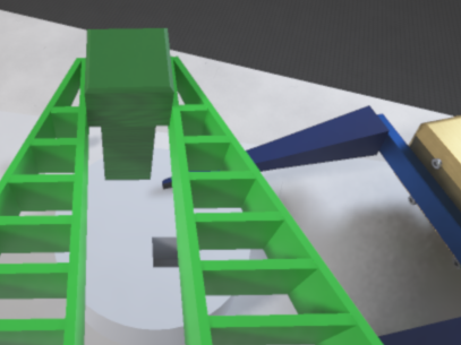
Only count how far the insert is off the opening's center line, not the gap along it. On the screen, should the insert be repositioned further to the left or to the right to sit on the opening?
It should be repositioned further to the right.
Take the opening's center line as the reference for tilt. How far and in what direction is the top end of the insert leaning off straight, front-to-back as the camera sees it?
9° toward the camera
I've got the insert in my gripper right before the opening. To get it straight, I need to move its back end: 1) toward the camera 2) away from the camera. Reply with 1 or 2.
2
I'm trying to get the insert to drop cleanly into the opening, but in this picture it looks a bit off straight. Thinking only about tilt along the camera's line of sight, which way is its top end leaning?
Toward the camera
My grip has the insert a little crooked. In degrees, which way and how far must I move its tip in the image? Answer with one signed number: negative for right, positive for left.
-2°
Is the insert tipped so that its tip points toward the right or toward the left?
Its tip points toward the left.
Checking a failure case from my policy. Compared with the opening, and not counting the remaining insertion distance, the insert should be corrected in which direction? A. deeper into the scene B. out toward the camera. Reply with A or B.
A
